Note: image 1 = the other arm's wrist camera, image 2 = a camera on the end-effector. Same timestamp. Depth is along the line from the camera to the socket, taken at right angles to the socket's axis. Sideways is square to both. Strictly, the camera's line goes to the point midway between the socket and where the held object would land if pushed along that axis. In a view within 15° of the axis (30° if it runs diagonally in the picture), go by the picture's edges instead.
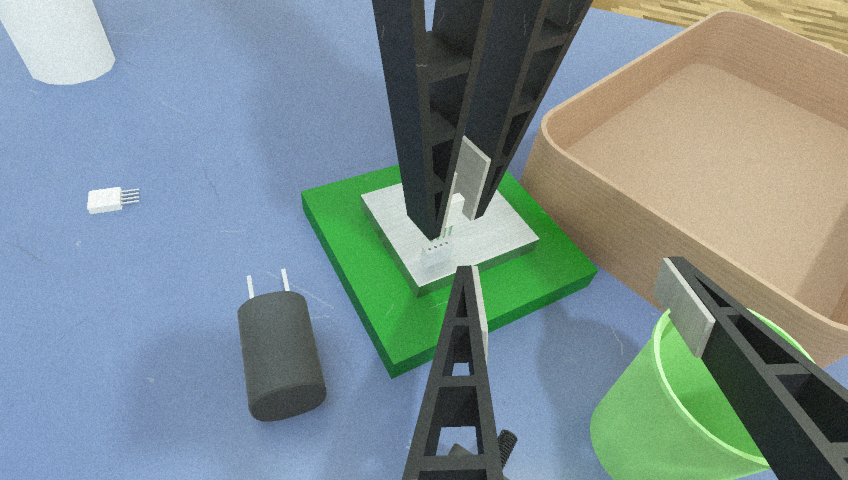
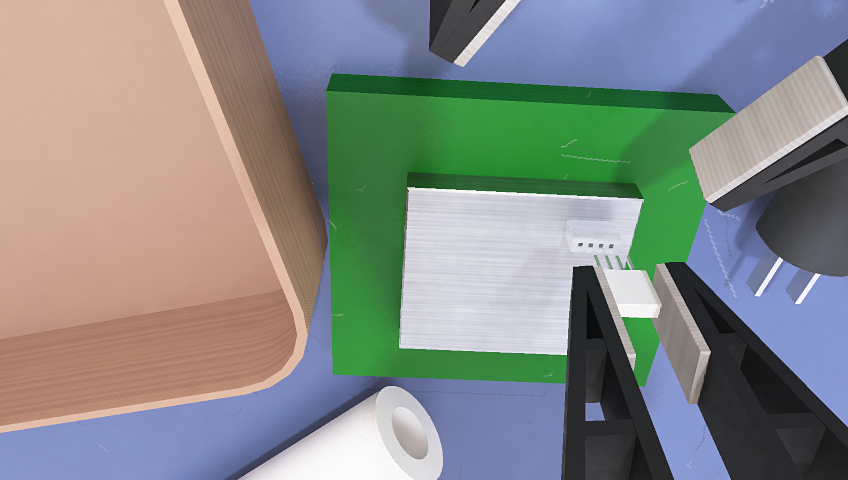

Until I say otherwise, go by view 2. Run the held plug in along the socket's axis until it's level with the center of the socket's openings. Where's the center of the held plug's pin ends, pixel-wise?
(603, 239)
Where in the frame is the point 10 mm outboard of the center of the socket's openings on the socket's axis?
(605, 270)
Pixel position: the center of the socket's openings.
(596, 245)
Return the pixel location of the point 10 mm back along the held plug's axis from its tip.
(621, 282)
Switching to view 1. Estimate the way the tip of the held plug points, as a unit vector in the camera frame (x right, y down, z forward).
[-0.11, 0.64, 0.76]
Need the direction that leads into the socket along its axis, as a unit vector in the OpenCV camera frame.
[-0.11, 0.64, 0.76]
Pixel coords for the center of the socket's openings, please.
(438, 245)
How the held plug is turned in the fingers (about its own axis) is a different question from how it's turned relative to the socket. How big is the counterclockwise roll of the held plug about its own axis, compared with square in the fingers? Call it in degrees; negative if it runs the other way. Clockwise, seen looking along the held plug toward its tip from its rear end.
-4
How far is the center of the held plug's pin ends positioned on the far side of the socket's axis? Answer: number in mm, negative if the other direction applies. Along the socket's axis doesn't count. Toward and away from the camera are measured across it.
-2.4
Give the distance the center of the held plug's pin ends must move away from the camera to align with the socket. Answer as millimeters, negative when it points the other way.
2.4
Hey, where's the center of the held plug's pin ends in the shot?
(440, 238)
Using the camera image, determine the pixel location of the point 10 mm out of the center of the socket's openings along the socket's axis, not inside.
(442, 228)
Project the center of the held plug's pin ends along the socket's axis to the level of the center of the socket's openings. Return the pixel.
(437, 250)
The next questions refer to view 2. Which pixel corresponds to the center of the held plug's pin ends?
(611, 256)
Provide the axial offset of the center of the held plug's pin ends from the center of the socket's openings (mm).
7.3
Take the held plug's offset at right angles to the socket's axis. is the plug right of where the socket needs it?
yes
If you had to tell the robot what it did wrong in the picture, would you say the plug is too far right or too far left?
I'd say it's too far right.
